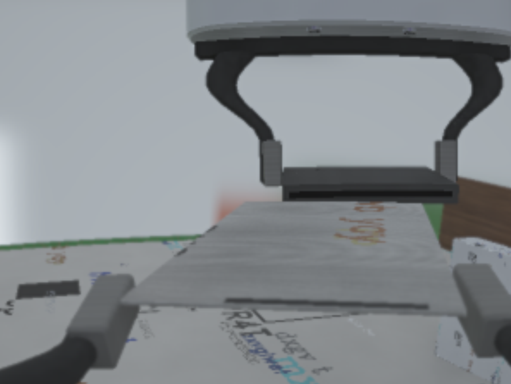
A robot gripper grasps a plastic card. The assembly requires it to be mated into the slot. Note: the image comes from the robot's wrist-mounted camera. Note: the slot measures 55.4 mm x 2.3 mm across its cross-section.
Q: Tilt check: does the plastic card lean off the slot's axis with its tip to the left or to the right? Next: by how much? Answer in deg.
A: 9.5° right
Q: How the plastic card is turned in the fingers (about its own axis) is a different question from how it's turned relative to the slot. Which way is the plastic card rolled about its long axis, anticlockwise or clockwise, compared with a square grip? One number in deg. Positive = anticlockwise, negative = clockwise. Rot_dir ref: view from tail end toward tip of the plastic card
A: -0.1
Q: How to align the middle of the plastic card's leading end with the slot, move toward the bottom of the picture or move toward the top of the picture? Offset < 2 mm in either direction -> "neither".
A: neither
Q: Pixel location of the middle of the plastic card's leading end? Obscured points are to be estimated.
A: (332, 202)
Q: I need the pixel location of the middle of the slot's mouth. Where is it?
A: (372, 193)
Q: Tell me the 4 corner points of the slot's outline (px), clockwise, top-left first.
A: (289, 191), (452, 190), (452, 197), (289, 198)
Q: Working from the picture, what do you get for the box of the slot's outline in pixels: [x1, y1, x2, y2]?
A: [289, 190, 452, 198]
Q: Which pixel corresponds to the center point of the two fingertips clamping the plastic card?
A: (293, 286)
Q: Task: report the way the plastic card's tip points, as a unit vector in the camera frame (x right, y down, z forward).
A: [0.17, -0.37, 0.91]
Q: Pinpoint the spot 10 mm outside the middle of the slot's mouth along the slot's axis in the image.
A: (377, 199)
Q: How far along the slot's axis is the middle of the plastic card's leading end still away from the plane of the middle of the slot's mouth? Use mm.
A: Unclear from nearly end-on: about 8 to 26 mm. A side view would help.
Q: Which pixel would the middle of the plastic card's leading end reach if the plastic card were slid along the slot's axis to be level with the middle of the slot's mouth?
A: (328, 194)
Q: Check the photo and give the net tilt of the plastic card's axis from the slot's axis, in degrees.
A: 9.6
